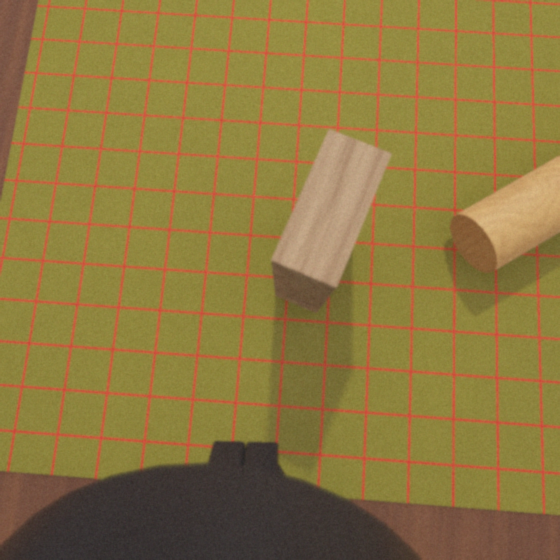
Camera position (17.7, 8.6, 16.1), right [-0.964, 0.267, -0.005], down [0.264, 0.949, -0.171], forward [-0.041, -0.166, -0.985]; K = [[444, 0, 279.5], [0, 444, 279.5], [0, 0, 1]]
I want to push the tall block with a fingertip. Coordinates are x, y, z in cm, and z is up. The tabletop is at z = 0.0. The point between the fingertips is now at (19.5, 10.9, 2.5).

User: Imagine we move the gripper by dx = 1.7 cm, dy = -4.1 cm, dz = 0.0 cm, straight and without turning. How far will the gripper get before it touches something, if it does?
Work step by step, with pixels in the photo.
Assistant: Path of the gripper's tip: (245, 451) to (156, 330)
Height above the table: 2.5 cm to 2.5 cm
Nothing is in the way.
Answer: All the way

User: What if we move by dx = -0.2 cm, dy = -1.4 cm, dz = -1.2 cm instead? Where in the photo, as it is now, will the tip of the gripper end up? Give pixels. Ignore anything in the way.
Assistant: (242, 397)
